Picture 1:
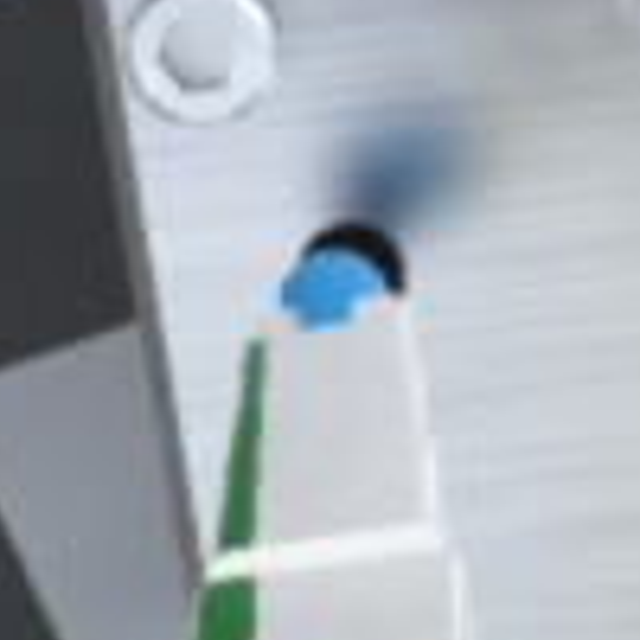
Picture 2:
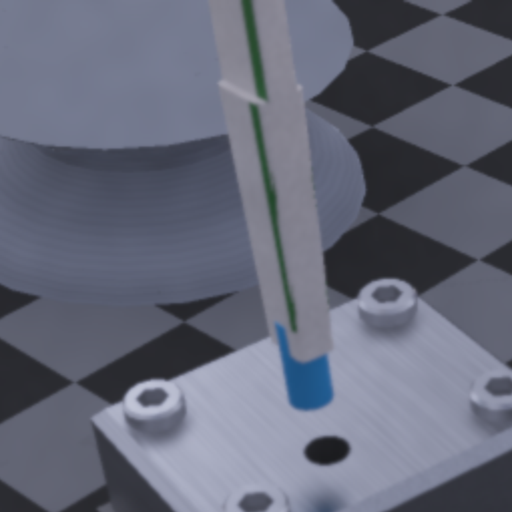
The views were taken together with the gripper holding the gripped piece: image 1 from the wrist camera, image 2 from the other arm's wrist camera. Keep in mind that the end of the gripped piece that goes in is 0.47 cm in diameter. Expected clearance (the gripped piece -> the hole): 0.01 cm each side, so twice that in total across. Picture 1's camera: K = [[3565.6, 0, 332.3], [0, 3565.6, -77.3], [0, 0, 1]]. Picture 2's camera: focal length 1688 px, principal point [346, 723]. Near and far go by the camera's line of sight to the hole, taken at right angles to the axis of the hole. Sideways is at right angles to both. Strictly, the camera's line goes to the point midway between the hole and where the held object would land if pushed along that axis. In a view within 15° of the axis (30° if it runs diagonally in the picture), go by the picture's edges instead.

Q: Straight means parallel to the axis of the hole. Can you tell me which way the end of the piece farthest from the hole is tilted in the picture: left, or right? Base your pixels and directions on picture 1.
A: Right
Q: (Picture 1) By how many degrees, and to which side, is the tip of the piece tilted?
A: 7.1° to the left
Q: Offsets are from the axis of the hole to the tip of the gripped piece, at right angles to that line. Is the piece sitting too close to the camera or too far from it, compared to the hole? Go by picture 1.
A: Too close
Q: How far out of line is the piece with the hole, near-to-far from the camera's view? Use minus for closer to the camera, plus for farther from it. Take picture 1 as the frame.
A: -1.0 mm
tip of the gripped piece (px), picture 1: [332, 301]
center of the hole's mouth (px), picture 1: [352, 275]
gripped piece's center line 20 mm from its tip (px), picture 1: [332, 475]
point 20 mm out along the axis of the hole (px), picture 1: [287, 434]
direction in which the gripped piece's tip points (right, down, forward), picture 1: [0.00, -0.22, 0.98]
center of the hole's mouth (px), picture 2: [327, 450]
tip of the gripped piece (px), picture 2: [311, 399]
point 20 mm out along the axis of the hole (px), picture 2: [308, 285]
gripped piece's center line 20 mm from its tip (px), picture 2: [280, 212]
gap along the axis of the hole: 6.9 mm
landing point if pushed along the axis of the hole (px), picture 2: [317, 453]
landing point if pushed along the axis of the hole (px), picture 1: [353, 252]
